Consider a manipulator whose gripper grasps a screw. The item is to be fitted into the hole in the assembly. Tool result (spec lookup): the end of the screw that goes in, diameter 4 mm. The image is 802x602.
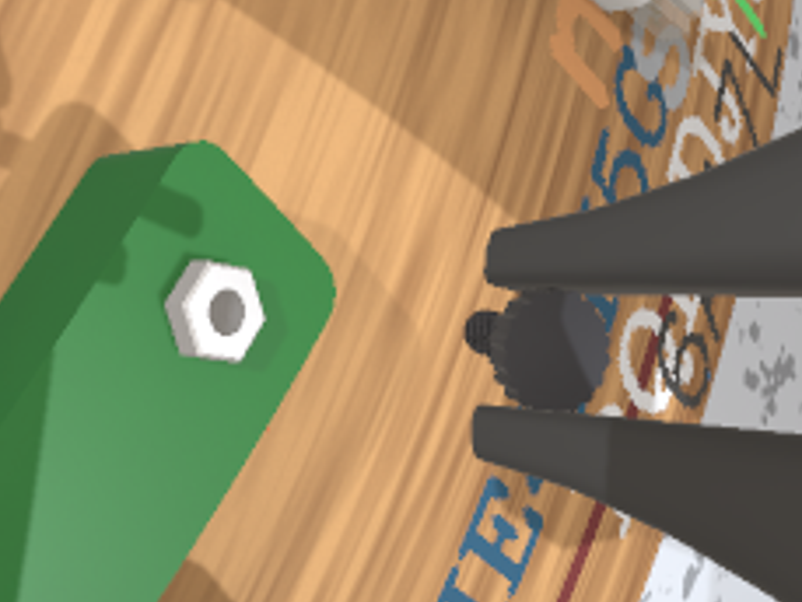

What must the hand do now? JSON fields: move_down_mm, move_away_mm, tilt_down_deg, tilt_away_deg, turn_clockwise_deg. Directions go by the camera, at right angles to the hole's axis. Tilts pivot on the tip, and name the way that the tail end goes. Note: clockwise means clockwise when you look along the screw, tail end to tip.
{"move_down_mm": -0.6, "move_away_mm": -7.5, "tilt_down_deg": -4, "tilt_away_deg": 30, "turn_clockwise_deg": 0}
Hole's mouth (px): (227, 312)
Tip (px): (482, 331)
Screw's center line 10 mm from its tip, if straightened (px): (567, 336)
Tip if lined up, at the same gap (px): (429, 322)
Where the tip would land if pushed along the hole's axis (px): (279, 320)
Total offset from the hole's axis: 7.5 mm
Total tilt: 30°
